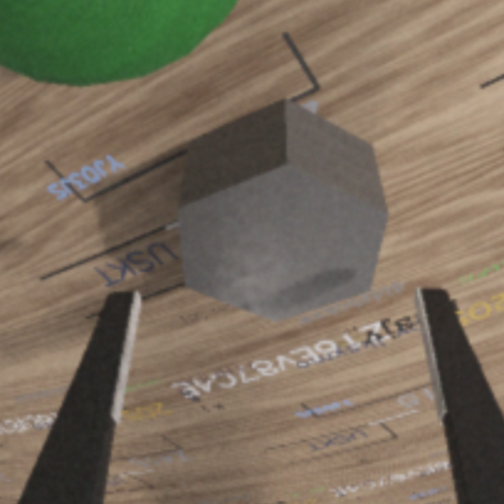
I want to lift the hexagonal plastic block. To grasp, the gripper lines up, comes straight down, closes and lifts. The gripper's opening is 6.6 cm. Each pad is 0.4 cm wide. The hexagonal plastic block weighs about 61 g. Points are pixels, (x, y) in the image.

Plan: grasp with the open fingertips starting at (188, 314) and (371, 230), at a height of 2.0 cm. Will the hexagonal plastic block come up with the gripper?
No.
